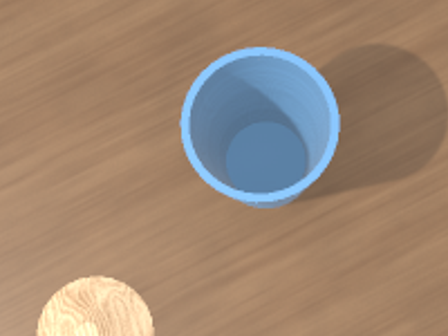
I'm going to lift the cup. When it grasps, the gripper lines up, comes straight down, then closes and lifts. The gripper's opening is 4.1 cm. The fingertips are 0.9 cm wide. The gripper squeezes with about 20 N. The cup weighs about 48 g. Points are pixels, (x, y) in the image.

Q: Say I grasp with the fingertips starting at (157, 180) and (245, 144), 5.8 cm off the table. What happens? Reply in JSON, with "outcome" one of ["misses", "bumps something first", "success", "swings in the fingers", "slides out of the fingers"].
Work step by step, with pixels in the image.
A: Way in: clear.
The fingers overlap it by 2.5 cm from their tips.
Width at the pads: 0.6 cm
Once gripped, the pads press on it about 5° from head-on.
Weight: about 48 g
Center of mass: (263, 145), 2.9 cm horizontally from the middle of where it's gripped
The pads can hold that.
Answer: {"outcome": "success"}
